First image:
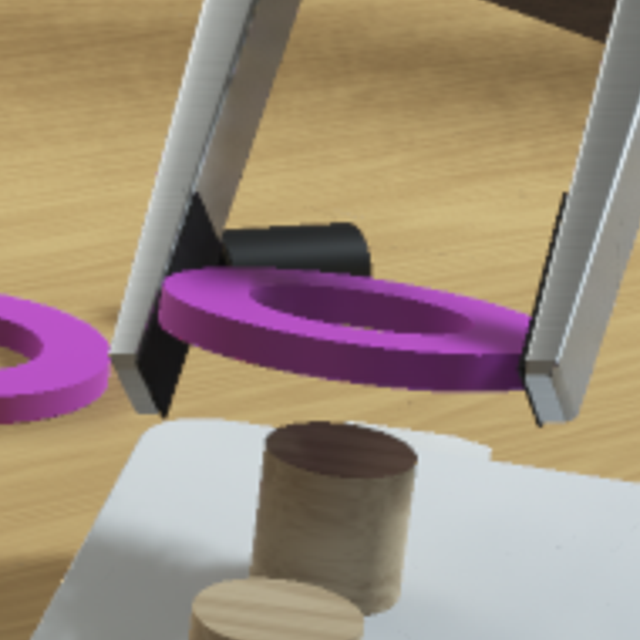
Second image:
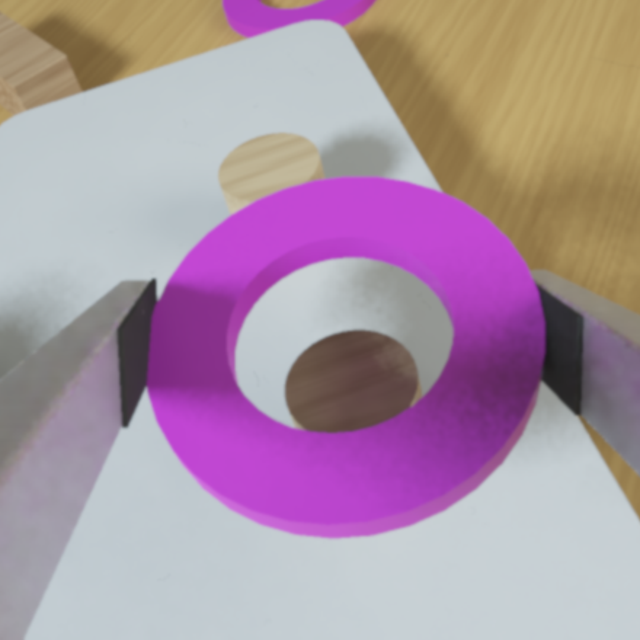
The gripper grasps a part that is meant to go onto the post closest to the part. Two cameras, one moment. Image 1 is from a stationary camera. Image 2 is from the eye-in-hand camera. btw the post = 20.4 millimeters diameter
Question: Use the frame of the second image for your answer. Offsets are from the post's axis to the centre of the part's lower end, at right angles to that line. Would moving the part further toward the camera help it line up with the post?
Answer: No
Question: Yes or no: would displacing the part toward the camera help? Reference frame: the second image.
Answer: No
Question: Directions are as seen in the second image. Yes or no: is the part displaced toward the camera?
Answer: Yes
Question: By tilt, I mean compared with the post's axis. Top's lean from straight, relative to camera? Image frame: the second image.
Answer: 9° toward the camera.
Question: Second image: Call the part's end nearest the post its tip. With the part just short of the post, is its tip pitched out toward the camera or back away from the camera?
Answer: Back away from the camera
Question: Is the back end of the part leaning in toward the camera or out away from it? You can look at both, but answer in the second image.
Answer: toward
